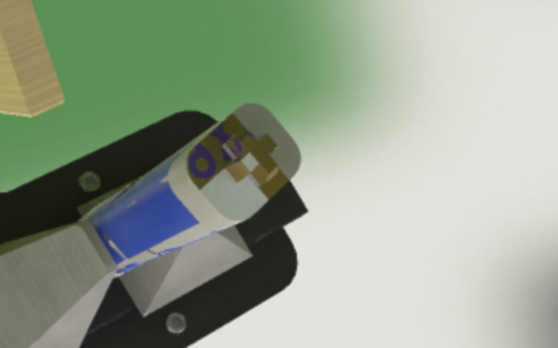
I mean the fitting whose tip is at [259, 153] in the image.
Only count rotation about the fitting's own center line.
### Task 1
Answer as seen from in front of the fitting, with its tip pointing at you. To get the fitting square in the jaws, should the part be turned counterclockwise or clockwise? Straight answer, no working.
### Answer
clockwise
